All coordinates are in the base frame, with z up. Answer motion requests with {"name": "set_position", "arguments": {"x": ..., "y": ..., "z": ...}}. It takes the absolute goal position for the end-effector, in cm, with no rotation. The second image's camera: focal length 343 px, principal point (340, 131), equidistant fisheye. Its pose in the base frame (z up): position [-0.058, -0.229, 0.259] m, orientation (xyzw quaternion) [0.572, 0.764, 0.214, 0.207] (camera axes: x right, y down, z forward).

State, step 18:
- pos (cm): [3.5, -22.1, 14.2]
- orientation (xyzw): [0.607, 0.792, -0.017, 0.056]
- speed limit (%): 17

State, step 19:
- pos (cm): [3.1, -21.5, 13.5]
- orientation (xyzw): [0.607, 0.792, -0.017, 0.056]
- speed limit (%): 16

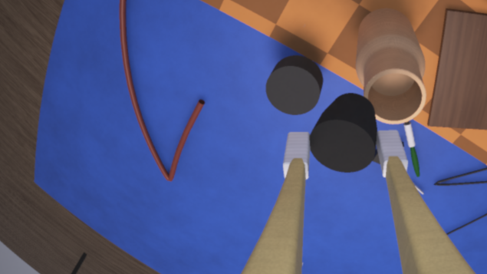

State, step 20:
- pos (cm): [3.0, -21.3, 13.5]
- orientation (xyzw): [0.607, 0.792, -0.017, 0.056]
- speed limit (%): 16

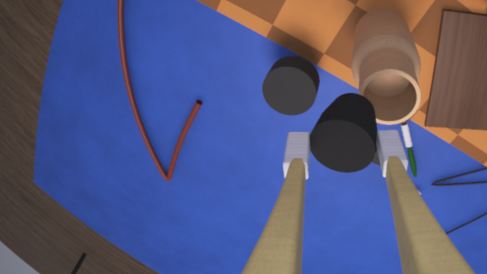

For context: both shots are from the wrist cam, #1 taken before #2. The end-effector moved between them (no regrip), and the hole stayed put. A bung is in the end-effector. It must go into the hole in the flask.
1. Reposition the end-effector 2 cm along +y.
{"name": "set_position", "arguments": {"x": 3.0, "y": -19.3, "z": 13.5}}
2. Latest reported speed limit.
16%
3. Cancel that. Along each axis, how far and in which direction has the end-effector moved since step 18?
[-0.5, 0.8, -0.7]
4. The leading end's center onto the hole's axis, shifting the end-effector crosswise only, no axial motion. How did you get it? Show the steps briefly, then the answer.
Now at [3.0, -21.3, 13.5]
Move by [-0.8, 1.7, 0.0]
x: 3.0 - 0.8 = 2.2
y: -21.3 + 1.7 = -19.6
z: 13.5 + 0.0 = 13.5
So: {"name": "set_position", "arguments": {"x": 2.2, "y": -19.6, "z": 13.5}}
